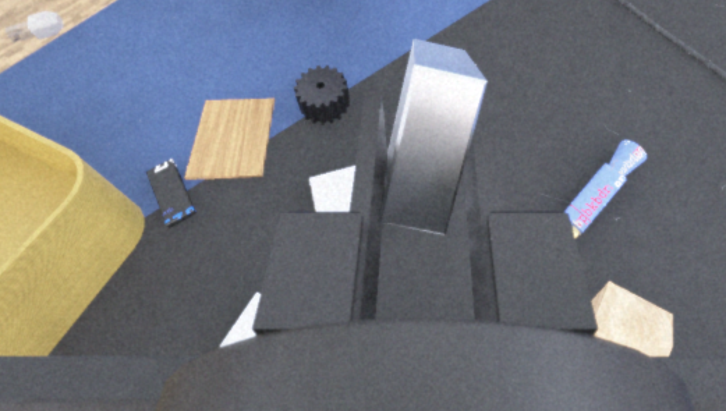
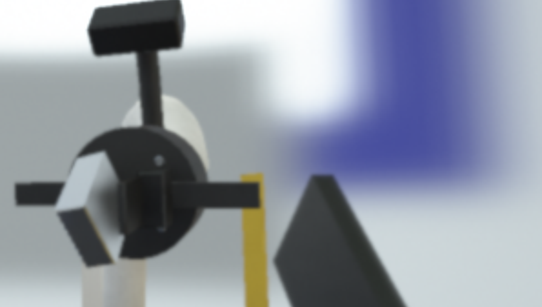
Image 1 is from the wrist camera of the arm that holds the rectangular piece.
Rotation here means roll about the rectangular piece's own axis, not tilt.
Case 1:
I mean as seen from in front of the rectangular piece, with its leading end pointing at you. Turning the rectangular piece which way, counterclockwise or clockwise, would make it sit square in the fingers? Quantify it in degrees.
13.2° clockwise
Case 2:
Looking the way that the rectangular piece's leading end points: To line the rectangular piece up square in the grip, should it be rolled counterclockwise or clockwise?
Counterclockwise
